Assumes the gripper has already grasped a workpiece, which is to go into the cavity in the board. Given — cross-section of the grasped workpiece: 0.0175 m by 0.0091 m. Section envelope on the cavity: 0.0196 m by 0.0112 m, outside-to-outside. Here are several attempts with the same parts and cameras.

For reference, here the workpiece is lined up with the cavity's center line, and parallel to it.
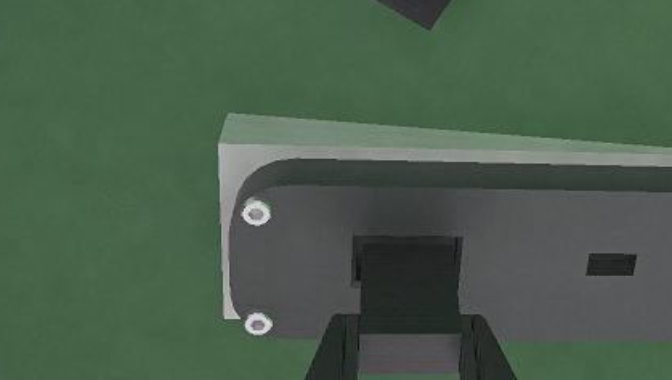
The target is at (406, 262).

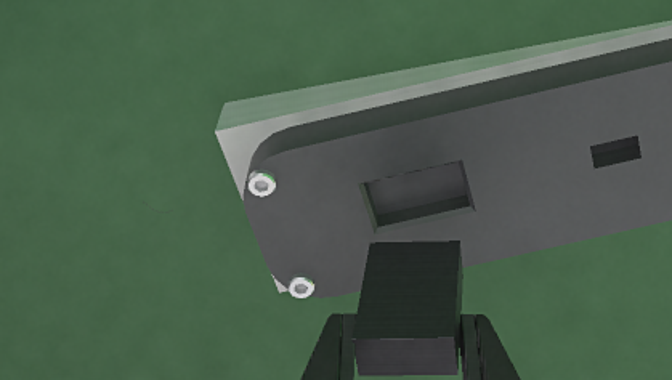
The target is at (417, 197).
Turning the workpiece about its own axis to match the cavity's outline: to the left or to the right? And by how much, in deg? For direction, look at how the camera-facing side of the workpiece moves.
Left, 9°
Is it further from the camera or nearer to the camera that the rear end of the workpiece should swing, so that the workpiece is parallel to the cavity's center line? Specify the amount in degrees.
Nearer, 4°
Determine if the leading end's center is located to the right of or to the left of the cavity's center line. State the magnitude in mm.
Left, 0.8 mm
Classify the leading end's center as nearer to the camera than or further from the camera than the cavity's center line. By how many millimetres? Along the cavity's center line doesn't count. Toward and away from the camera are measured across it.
Further, 6.9 mm
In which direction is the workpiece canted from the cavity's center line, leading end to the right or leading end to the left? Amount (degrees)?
Right, 7°

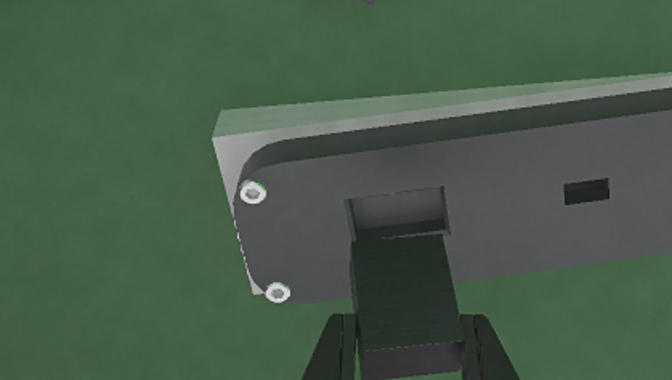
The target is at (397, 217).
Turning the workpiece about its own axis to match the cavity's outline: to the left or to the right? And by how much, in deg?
Left, 11°
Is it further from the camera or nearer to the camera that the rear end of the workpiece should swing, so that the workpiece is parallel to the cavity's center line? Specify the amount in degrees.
Nearer, 12°
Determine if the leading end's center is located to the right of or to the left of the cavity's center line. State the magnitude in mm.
Left, 0.6 mm
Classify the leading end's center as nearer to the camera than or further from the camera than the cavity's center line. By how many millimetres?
Nearer, 5.8 mm
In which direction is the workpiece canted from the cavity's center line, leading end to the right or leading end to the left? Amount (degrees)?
Left, 7°

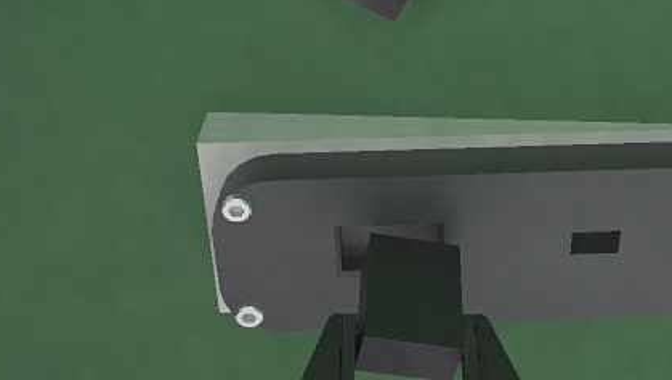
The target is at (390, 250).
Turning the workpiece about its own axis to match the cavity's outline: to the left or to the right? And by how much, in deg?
Left, 13°
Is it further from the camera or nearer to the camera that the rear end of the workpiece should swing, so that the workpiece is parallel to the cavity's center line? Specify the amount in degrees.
Nearer, 7°
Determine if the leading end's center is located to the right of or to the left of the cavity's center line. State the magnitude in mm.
Right, 3.9 mm
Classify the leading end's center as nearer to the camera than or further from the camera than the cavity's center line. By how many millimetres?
Nearer, 1.2 mm
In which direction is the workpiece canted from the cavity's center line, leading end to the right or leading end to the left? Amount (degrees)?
Right, 2°

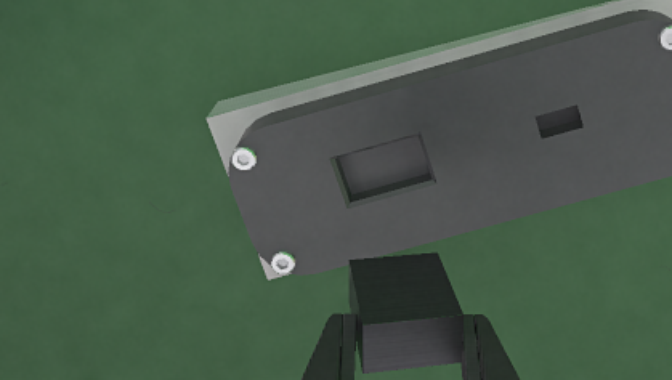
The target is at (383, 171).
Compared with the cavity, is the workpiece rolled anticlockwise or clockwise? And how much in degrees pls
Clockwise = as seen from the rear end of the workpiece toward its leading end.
Clockwise, 18°
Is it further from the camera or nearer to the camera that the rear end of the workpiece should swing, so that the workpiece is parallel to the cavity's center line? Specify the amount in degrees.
Further, 4°
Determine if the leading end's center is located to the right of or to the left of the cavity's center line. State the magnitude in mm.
Right, 4.5 mm
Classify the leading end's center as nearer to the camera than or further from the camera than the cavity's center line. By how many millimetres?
Further, 8.8 mm
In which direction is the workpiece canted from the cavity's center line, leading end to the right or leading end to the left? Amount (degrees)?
Left, 11°

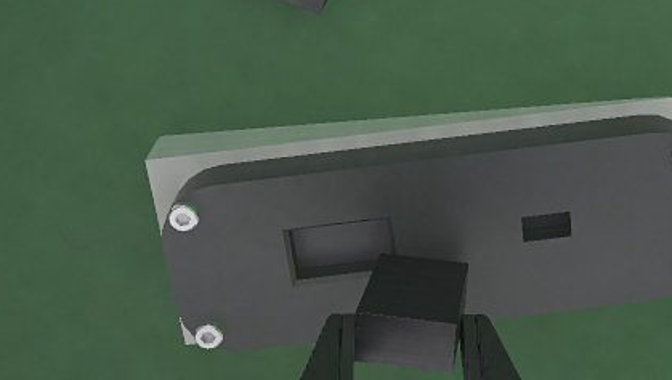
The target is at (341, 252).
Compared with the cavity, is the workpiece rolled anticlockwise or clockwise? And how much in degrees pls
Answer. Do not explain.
Clockwise, 10°
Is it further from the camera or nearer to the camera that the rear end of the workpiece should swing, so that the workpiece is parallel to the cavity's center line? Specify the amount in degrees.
Further, 7°
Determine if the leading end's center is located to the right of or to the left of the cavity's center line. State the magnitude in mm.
Right, 16.2 mm
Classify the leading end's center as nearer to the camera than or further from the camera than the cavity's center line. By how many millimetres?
Further, 4.0 mm
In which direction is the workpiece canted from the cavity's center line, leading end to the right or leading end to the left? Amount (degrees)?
Right, 10°

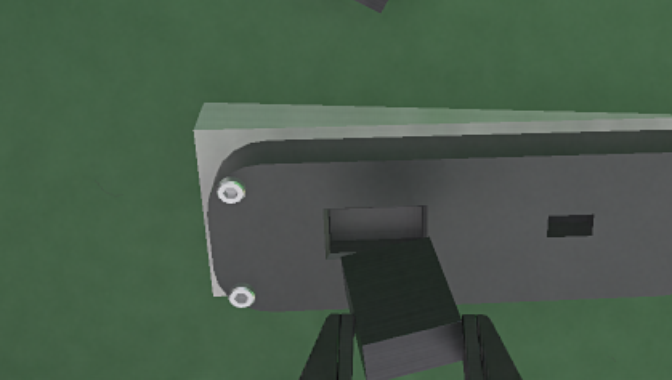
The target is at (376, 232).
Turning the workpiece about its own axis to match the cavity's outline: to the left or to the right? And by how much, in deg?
Right, 4°
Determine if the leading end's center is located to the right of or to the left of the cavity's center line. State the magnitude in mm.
Right, 2.3 mm
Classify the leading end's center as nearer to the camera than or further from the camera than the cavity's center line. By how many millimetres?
Nearer, 2.2 mm
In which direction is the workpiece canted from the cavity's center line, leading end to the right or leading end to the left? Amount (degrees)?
Left, 11°

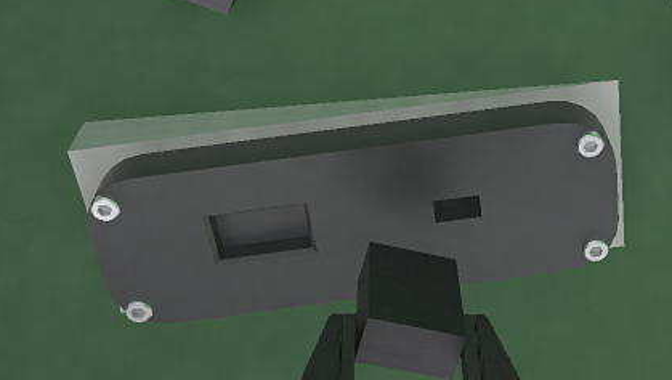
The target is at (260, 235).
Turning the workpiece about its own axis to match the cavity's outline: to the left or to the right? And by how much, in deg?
Left, 23°
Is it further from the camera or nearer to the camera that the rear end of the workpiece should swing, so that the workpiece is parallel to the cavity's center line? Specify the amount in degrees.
Further, 7°
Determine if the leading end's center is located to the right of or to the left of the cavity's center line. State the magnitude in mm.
Right, 29.7 mm
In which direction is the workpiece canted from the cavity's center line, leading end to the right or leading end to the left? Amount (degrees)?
0°
